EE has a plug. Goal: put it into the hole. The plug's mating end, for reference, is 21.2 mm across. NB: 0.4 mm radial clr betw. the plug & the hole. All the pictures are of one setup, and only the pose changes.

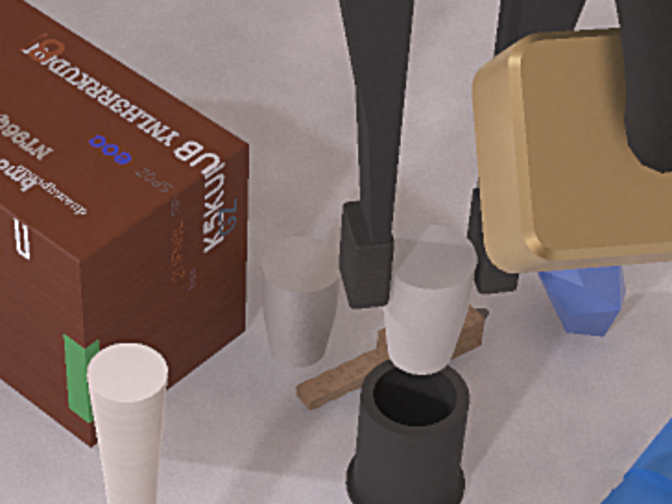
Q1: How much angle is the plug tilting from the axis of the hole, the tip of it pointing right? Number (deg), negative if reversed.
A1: 0.0
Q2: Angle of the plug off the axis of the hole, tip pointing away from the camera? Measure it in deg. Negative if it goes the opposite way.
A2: 0.0
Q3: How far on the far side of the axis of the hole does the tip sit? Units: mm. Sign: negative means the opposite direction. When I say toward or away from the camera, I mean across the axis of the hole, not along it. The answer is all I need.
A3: 0.0

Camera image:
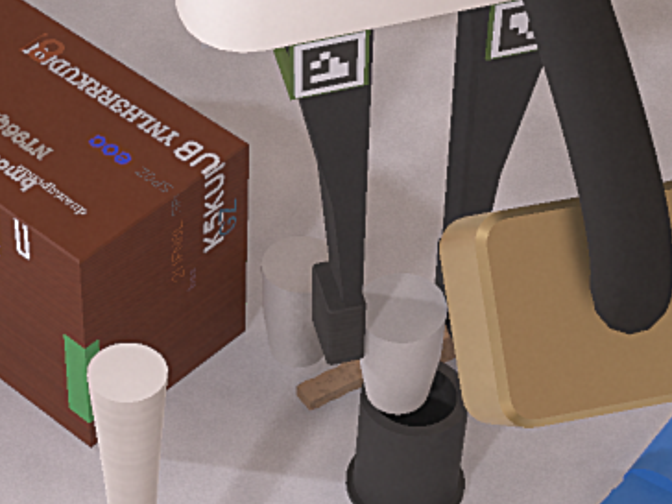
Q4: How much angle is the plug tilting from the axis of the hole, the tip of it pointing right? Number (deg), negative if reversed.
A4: +1.5
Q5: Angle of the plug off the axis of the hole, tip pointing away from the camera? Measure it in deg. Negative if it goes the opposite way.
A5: +5.3
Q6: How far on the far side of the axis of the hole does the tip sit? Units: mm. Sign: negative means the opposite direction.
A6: +0.7

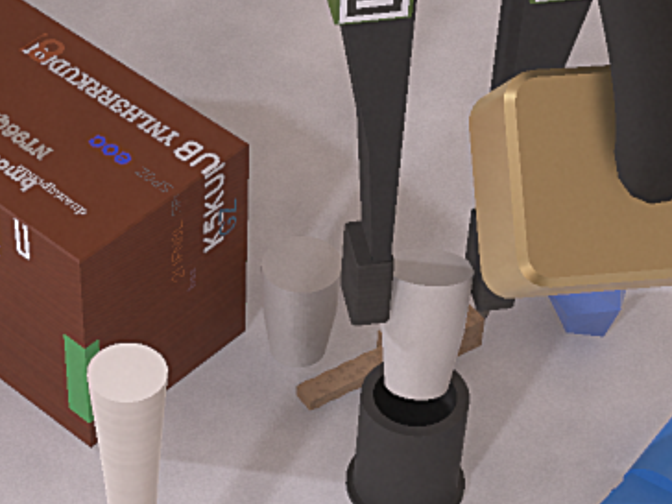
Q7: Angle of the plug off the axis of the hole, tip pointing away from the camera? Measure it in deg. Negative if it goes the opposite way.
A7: -19.8
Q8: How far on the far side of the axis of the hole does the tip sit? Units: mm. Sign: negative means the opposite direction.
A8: 0.0

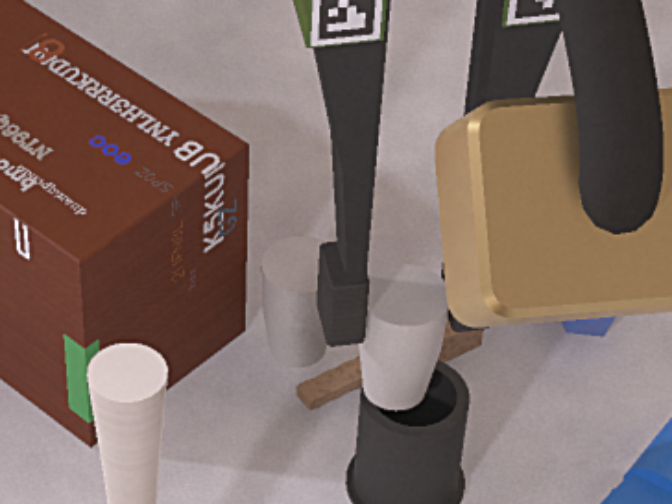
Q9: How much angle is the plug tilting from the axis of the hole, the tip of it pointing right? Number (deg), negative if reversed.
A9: -0.8
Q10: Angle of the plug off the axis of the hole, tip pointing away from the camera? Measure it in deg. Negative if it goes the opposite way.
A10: -1.9
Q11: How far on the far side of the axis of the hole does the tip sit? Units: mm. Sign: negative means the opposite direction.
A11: +1.5

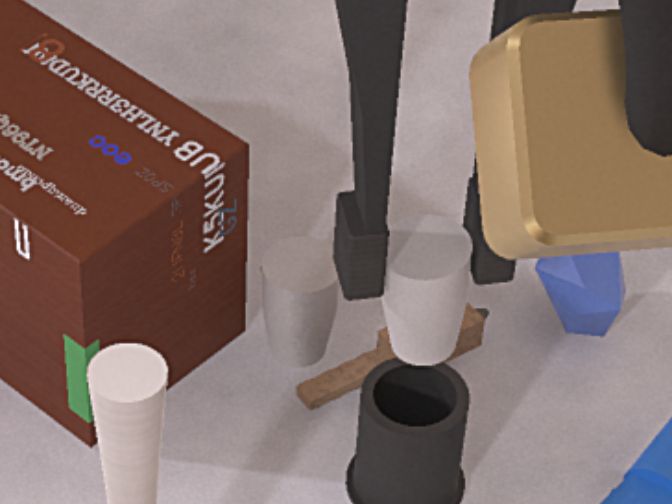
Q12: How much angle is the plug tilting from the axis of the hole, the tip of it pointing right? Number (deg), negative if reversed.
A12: +3.8
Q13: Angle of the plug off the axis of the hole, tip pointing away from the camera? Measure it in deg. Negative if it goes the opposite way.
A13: +0.8
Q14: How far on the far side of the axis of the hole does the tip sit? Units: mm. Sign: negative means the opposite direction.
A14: -1.9
